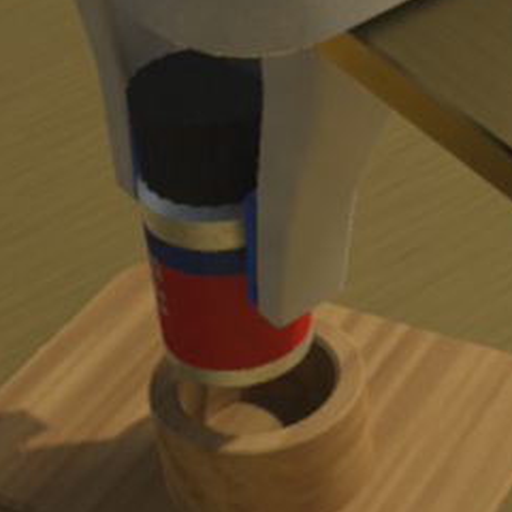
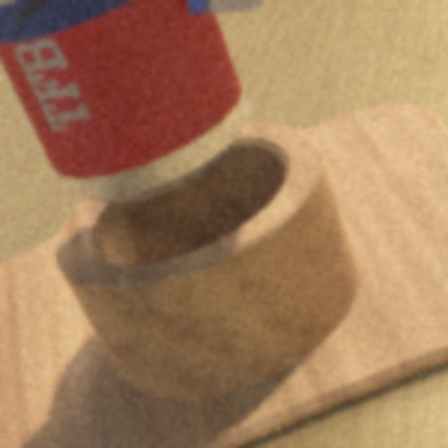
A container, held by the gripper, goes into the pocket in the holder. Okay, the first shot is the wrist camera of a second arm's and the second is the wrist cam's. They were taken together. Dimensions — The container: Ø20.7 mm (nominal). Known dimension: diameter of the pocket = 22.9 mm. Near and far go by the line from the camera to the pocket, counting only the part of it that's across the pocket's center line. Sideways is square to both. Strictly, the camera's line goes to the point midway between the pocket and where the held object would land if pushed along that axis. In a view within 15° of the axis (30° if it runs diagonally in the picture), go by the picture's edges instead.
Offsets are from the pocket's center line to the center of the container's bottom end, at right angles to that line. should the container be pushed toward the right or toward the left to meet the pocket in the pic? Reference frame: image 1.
toward the right

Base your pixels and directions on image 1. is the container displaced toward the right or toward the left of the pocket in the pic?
toward the left

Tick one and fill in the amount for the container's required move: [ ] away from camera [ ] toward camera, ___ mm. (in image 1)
Away from camera, 1.1 mm

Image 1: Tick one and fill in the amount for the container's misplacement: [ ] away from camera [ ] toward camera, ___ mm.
Toward camera, 1.1 mm

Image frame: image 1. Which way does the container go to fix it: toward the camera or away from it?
Away from the camera, 1.1 mm.
